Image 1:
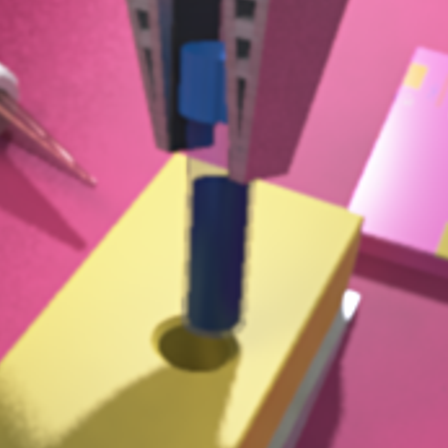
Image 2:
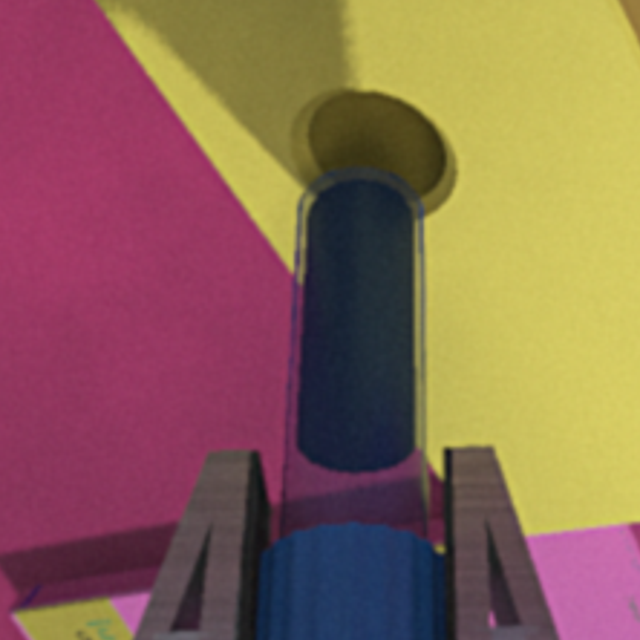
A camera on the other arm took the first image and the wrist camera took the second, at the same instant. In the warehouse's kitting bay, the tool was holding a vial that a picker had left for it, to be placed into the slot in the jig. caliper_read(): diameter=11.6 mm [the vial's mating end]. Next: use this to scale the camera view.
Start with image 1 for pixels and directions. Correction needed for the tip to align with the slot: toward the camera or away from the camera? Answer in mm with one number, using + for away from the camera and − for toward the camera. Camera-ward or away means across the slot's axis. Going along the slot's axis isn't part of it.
-2.0
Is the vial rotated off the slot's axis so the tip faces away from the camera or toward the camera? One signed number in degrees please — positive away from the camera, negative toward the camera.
-16
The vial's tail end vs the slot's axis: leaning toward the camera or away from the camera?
Away
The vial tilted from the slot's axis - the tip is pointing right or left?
Right
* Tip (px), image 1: (213, 325)
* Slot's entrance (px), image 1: (194, 342)
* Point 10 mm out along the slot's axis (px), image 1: (200, 297)
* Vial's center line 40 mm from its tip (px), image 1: (226, 90)
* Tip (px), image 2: (360, 204)
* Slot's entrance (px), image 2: (373, 158)
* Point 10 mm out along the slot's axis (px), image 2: (342, 230)
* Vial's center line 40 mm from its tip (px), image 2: (352, 610)
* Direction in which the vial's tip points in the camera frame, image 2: [-0.02, -0.80, 0.60]
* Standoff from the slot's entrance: 2.6 mm
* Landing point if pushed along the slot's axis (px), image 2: (368, 186)
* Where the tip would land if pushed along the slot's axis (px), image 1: (211, 337)
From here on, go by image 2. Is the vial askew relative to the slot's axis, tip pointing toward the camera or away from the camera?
Toward
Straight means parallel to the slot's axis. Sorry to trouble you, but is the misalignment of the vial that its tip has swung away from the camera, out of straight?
No
